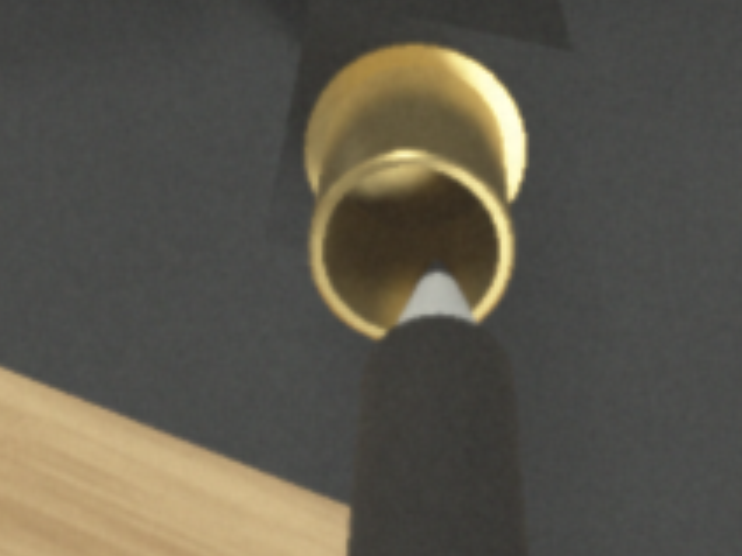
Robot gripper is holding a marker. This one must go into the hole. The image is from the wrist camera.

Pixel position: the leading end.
(437, 265)
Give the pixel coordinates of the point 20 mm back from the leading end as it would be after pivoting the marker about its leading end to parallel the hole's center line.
(437, 355)
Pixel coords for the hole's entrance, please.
(411, 251)
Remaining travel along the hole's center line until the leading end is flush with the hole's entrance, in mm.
1.3 mm
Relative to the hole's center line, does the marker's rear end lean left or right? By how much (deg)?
0°
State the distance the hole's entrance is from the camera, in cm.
17.9 cm
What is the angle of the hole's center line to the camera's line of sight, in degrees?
21
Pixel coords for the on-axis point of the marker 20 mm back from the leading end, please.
(437, 355)
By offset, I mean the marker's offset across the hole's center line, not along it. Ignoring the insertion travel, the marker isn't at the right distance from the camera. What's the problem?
It's too far from the camera.
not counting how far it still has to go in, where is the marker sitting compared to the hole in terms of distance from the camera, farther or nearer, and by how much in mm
farther, 0.8 mm
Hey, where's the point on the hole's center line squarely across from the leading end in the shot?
(411, 256)
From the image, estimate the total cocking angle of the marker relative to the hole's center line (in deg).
0
